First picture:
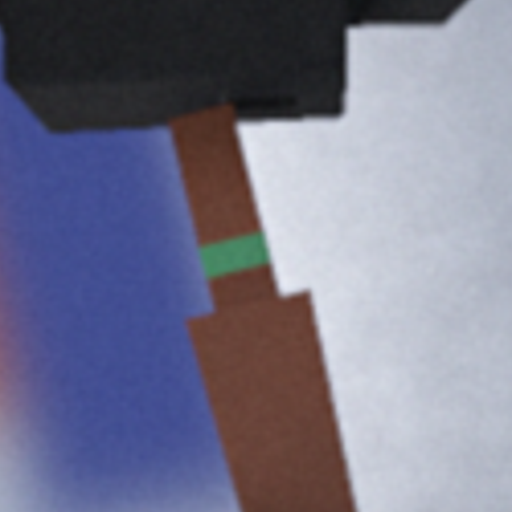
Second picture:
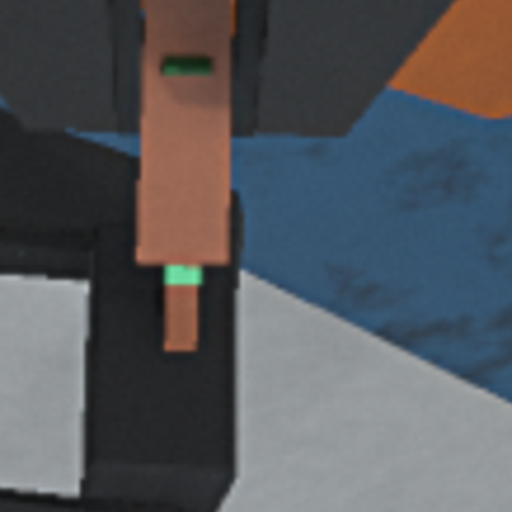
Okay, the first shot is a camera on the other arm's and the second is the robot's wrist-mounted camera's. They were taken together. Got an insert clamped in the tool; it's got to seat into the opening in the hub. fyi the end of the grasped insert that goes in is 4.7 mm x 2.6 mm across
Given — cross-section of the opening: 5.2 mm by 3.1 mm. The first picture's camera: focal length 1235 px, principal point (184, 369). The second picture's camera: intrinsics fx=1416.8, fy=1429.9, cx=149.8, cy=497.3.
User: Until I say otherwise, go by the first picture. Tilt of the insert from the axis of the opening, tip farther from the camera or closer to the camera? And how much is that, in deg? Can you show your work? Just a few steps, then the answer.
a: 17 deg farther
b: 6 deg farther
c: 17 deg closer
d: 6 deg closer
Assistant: If it were straight, the insert would be seen about 74° from end-on
It's seen about 68° from end-on
Its tail end leans 74 - 68 = 6° closer to the camera, so its tip points farther from the camera
So: b
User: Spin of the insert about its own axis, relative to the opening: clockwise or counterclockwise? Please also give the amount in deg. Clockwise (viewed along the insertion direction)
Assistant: 1 deg clockwise
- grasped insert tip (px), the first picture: (201, 118)
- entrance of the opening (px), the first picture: (259, 103)
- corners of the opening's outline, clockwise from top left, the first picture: (221, 99), (295, 95), (297, 107), (225, 111)
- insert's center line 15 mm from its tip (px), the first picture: (250, 314)
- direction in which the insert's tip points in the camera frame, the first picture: [-0.23, -0.96, 0.19]
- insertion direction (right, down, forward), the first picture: [-0.02, -1.00, 0.07]
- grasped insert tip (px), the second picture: (181, 329)
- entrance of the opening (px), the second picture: (175, 287)
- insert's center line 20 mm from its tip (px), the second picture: (184, 175)
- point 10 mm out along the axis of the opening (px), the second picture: (188, 237)
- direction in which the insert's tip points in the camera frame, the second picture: [0.01, 0.47, 0.88]
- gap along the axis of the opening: 0.7 mm
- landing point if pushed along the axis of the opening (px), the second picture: (180, 332)
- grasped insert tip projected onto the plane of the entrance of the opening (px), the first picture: (201, 108)
